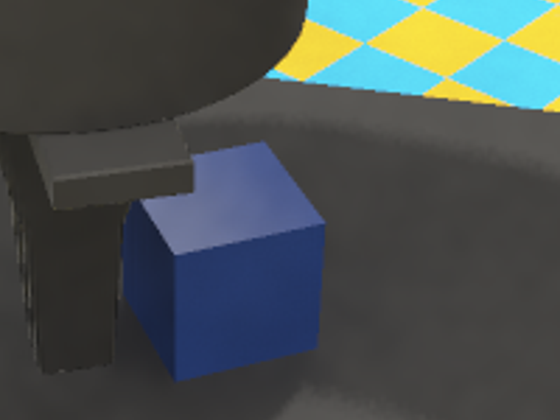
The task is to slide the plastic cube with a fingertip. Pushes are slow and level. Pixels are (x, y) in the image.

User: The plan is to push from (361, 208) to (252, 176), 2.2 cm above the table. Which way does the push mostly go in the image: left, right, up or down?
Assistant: left

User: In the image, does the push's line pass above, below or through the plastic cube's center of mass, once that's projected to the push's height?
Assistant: Above it

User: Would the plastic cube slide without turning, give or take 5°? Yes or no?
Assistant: No
